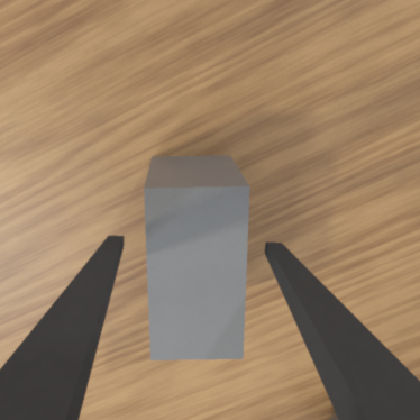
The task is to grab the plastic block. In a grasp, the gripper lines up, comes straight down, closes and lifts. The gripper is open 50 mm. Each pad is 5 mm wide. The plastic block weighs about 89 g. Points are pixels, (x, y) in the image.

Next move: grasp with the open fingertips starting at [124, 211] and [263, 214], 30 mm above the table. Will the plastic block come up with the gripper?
Yes
